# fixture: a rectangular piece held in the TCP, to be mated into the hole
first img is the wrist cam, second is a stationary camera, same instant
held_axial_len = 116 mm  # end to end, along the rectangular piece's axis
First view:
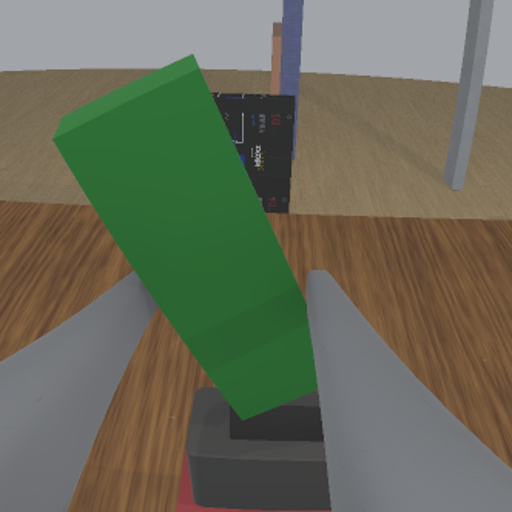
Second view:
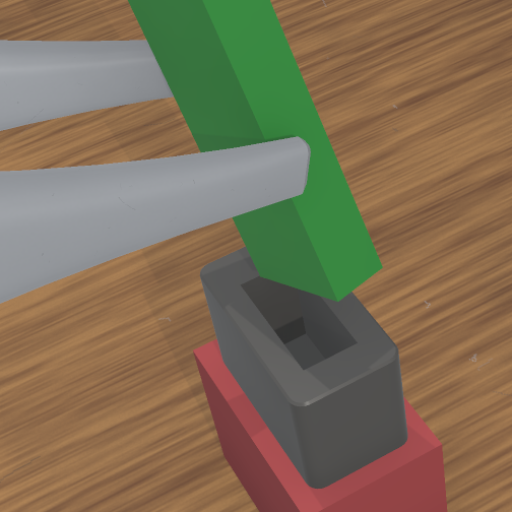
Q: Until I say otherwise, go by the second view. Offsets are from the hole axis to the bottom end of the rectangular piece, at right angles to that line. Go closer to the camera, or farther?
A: Closer.
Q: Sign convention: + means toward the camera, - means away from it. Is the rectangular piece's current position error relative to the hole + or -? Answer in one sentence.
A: The error is -.
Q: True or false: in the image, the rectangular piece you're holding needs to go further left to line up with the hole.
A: True
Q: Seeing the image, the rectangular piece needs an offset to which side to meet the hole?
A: The left
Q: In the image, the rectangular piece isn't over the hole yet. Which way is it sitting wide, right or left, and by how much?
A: Right, 8.0 mm
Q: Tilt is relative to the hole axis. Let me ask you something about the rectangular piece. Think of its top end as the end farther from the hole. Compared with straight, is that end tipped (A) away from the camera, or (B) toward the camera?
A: A
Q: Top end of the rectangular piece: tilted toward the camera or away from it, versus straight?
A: Away
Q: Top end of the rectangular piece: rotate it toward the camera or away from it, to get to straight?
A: Toward
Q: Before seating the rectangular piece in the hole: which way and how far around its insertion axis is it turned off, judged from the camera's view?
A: counterclockwise 13°
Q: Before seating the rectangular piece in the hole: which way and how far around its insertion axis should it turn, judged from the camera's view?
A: clockwise 13°
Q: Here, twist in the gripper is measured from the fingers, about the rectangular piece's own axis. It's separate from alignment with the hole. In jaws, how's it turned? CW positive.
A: -14°
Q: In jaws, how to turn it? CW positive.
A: +14°
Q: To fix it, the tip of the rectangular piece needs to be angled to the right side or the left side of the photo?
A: It needs to be angled to the left side.
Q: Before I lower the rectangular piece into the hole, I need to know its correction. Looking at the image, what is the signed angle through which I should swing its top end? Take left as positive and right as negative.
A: -13°
